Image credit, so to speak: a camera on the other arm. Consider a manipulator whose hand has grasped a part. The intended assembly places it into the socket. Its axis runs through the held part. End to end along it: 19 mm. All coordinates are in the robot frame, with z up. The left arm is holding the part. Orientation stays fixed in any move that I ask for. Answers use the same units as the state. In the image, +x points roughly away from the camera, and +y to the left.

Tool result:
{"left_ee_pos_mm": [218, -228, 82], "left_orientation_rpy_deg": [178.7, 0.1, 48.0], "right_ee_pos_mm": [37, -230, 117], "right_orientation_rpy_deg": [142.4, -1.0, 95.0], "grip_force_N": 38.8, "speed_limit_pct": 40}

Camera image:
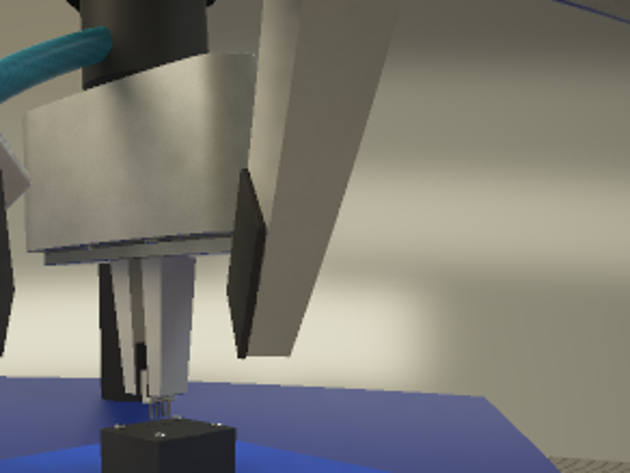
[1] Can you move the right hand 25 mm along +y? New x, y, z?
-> [37, -205, 117]
